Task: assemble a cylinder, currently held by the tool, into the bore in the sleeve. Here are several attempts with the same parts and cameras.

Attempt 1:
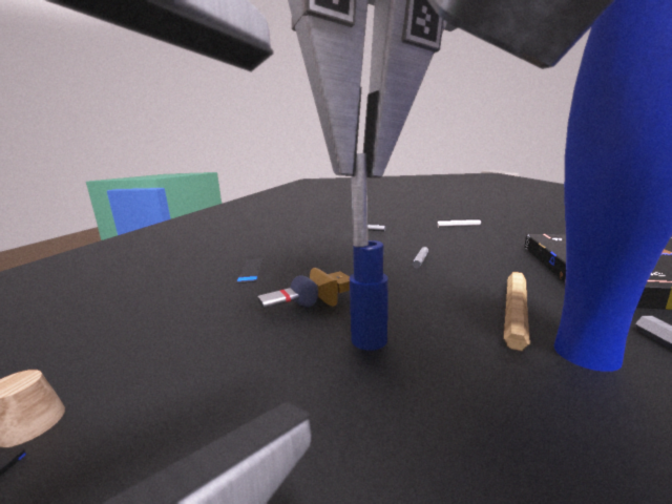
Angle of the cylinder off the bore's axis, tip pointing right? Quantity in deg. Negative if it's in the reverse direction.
1
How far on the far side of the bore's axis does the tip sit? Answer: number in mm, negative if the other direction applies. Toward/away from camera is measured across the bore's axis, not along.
-3
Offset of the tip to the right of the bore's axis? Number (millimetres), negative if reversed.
-3
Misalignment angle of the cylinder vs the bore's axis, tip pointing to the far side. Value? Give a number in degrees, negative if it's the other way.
-5
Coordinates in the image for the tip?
(360, 244)

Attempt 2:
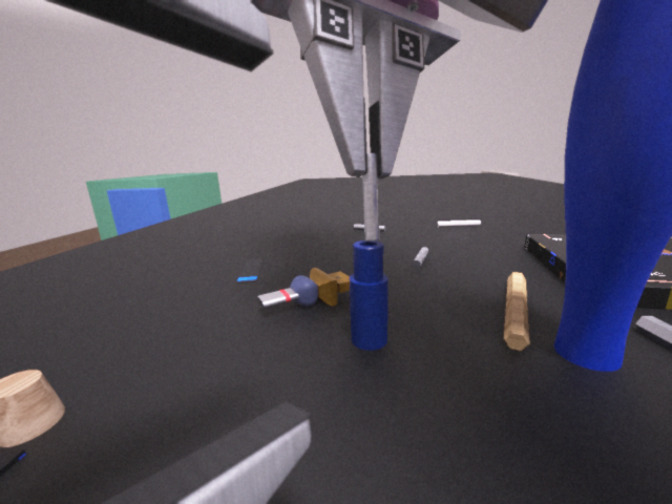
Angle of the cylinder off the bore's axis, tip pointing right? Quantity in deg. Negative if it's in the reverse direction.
2
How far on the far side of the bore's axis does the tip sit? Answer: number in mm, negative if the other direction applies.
1
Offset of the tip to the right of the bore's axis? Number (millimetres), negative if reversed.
2
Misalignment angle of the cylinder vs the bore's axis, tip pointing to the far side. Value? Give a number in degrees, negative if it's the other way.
-18
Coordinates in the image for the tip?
(372, 240)

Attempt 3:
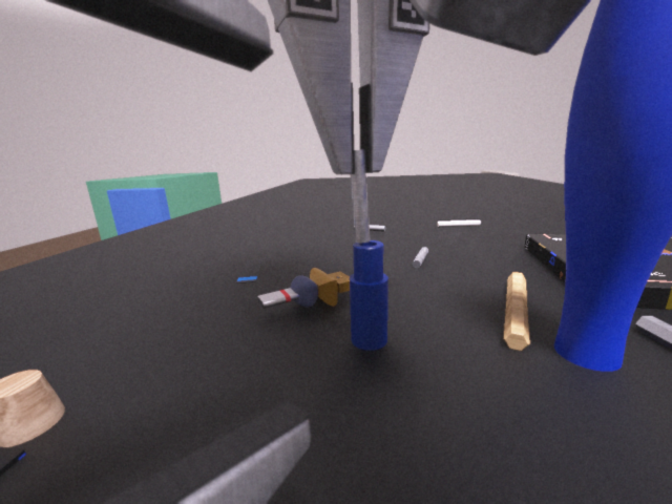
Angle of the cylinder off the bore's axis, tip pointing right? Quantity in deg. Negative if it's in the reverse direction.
3
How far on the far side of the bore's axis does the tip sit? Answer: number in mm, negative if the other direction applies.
-1
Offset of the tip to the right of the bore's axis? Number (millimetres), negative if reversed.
-2
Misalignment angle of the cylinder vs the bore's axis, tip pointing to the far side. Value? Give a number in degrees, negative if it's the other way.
-2
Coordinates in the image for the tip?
(362, 240)

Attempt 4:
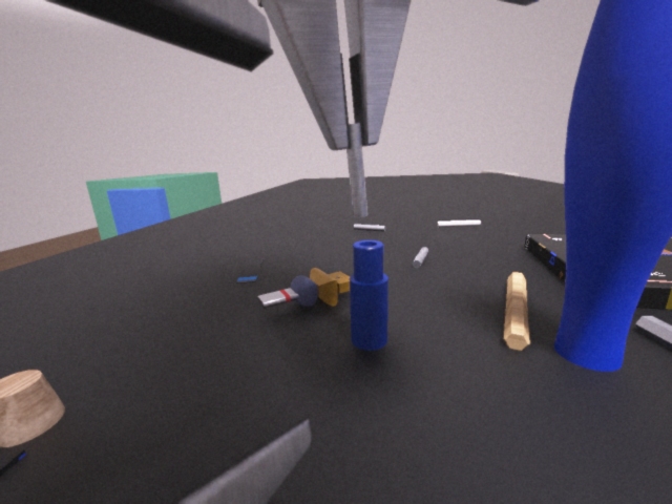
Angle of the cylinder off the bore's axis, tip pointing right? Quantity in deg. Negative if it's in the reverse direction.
4
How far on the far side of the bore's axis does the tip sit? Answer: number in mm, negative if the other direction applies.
3
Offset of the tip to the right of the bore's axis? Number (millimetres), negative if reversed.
-3
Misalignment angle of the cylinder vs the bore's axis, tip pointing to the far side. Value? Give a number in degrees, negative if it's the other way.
4
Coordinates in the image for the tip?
(360, 215)

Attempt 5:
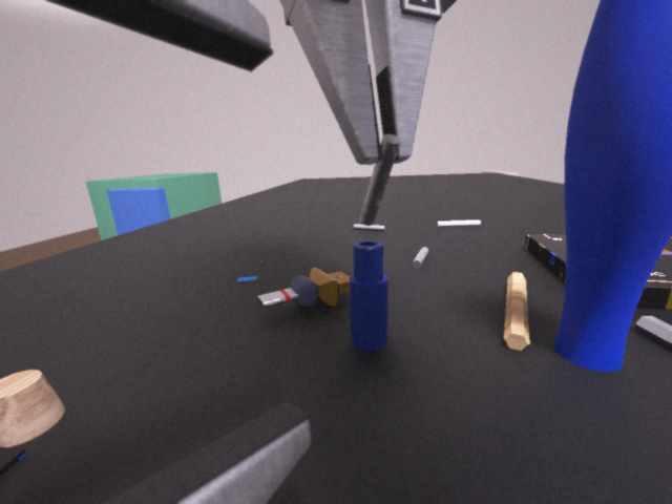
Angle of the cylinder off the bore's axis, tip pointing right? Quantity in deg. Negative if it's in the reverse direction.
-14
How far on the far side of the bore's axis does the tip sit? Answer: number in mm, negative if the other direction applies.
0
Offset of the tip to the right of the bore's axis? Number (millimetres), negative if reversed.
-1
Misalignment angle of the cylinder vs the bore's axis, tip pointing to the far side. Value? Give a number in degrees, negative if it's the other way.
29
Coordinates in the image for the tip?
(366, 220)

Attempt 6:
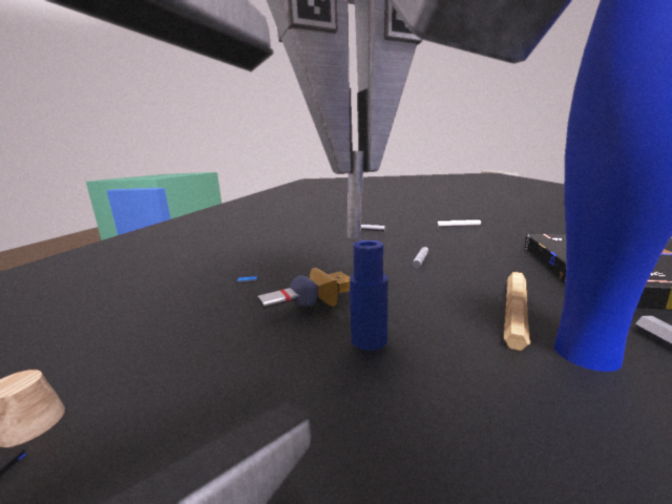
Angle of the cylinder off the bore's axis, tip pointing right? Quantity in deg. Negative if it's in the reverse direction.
-3
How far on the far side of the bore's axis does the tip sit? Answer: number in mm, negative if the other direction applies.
7
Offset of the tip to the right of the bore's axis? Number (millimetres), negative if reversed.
-6
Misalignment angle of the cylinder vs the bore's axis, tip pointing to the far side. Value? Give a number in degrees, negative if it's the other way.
-2
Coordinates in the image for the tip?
(353, 236)

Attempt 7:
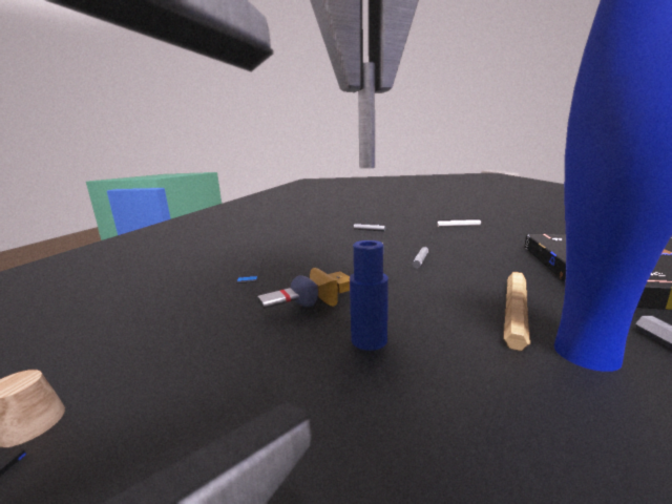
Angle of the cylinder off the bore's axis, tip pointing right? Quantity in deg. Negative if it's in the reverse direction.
0
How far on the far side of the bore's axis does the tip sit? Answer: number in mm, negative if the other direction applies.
0
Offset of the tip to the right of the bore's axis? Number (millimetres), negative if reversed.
0
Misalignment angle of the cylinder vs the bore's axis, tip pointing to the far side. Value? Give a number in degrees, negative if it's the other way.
0
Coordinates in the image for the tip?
(367, 168)

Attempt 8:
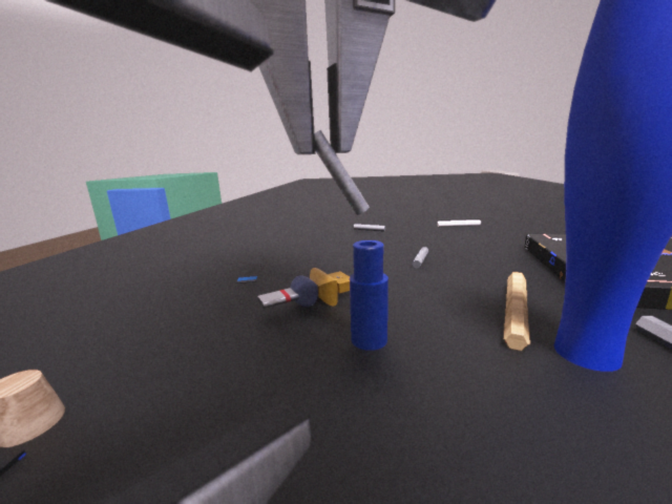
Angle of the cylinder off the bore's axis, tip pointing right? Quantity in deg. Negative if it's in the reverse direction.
31
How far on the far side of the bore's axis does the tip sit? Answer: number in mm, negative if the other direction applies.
3
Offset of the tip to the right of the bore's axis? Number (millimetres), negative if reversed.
-2
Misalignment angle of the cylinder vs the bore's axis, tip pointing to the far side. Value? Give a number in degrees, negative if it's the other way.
4
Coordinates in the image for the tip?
(362, 210)
